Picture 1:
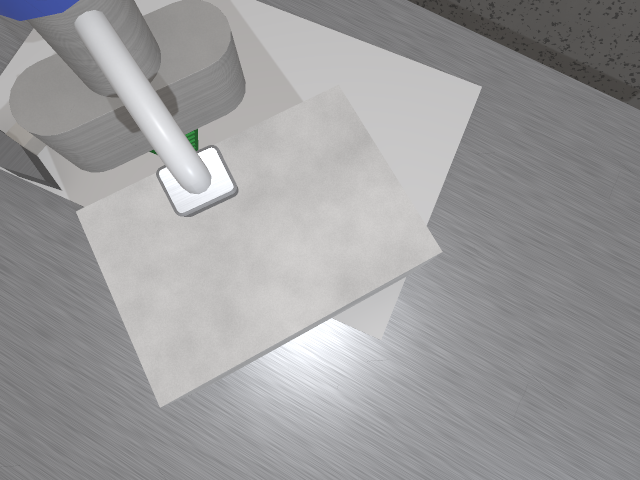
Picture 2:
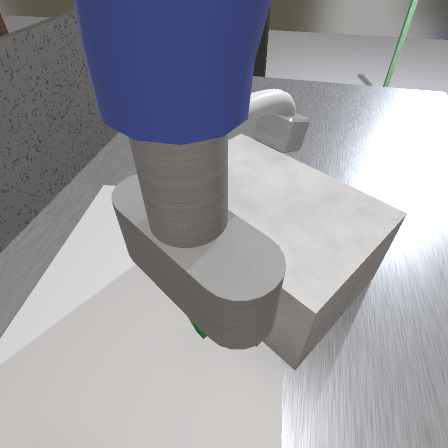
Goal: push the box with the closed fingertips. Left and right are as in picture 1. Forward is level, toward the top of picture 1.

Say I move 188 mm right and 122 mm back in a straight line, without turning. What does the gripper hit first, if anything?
The box
